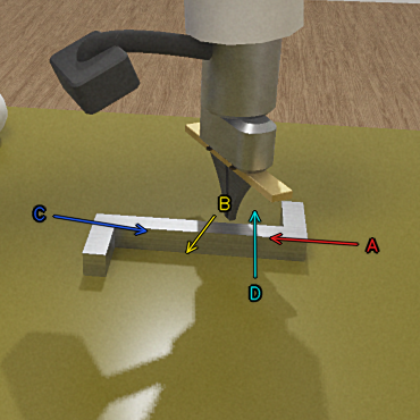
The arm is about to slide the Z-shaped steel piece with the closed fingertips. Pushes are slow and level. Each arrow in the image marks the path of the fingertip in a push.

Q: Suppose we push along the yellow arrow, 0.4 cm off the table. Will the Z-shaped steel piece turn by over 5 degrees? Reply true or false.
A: false
